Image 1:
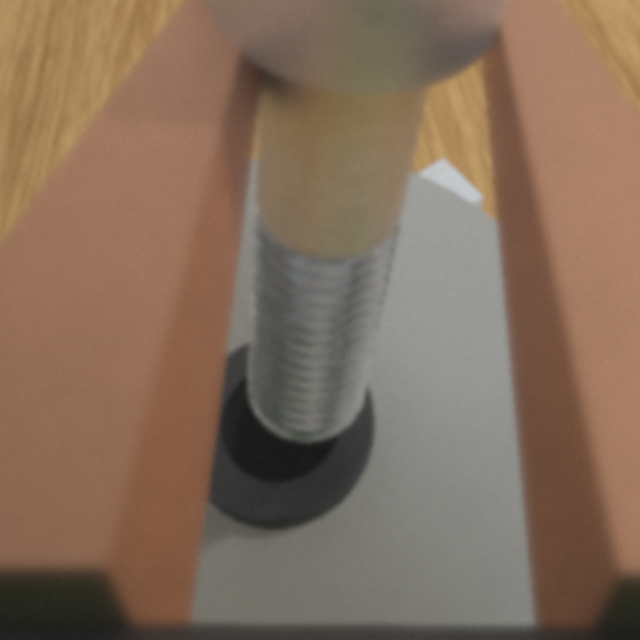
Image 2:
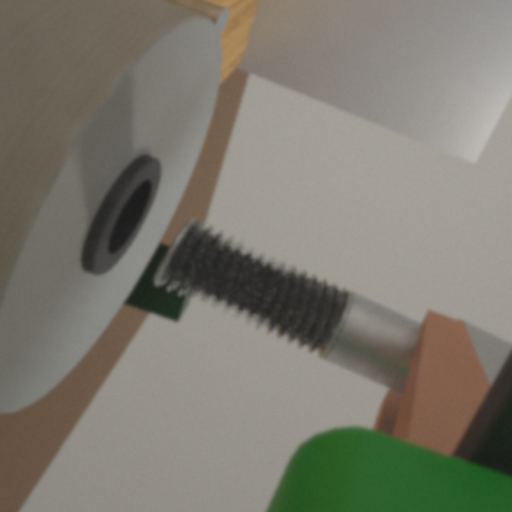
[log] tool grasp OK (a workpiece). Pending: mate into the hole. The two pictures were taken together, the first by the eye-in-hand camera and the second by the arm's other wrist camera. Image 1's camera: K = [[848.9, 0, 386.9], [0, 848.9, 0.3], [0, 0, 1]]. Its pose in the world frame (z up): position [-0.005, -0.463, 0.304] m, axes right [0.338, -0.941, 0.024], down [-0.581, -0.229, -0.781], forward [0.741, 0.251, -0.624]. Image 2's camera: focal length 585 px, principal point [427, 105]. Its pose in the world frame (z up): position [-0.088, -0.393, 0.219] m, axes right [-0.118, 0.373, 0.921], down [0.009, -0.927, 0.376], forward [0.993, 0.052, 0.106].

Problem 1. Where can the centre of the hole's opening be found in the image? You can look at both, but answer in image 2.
[131, 216]

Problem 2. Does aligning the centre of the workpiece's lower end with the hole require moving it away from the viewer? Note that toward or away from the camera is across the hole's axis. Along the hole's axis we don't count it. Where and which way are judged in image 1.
Yes

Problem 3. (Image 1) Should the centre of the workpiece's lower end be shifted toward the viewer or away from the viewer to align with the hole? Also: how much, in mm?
Away, 1.1 mm

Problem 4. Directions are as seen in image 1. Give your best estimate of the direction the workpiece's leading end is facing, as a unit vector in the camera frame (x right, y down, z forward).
[-0.12, 0.78, 0.62]

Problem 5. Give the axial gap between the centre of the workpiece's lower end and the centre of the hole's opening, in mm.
10.7 mm

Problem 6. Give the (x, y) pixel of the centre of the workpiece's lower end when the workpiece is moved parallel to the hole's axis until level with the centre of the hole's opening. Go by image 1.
[309, 421]

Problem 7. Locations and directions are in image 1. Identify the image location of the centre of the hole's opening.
[281, 418]

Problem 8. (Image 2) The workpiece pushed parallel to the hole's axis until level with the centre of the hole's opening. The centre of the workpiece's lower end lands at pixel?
[125, 232]

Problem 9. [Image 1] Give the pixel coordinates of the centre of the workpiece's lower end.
[306, 383]

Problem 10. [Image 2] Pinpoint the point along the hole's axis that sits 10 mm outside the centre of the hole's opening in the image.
[176, 232]

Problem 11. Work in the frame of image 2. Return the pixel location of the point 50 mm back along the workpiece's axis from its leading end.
[377, 342]

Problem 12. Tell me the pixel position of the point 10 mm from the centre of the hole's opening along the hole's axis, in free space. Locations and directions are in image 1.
[277, 383]

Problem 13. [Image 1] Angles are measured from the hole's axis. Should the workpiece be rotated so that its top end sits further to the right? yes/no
no

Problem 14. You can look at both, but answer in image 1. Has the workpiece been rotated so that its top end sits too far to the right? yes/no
yes

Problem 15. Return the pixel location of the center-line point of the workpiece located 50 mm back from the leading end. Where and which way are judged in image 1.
[338, 125]

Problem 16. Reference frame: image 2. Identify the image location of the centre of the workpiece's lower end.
[173, 249]

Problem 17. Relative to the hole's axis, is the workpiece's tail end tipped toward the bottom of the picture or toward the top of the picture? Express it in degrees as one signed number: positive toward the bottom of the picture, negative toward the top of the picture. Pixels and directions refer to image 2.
4
